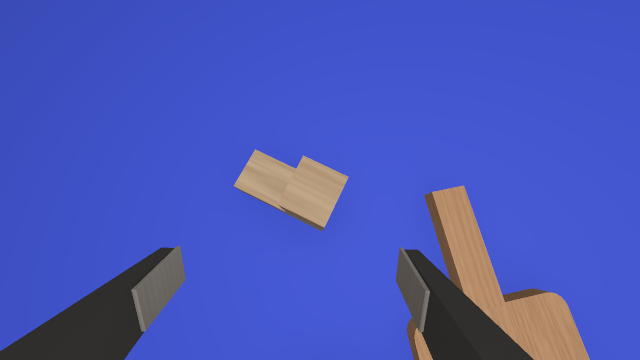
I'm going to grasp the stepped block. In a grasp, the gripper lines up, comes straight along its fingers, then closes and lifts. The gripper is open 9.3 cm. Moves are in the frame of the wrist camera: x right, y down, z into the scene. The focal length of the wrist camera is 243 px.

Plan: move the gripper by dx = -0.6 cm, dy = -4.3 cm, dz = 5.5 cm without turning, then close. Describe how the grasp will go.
It's held firmly, and lifts cleanly.
